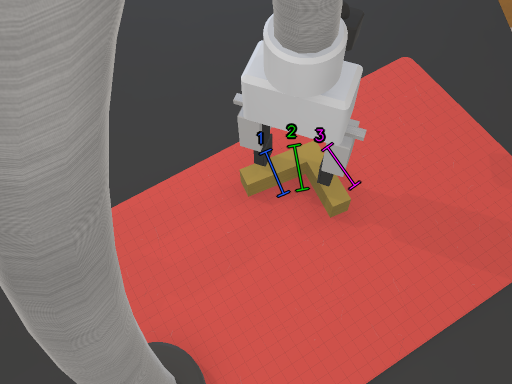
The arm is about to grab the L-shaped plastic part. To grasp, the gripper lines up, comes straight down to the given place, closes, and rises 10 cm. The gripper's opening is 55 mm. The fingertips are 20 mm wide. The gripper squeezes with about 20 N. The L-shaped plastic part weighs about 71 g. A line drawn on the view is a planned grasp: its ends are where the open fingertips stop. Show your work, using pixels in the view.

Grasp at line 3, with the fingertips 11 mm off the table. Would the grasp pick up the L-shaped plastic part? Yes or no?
Open fingertips: (327, 147) and (354, 185)
Way in: clear.
Between the pads: nothing. They close 3 mm to the side of it.
Answer: No
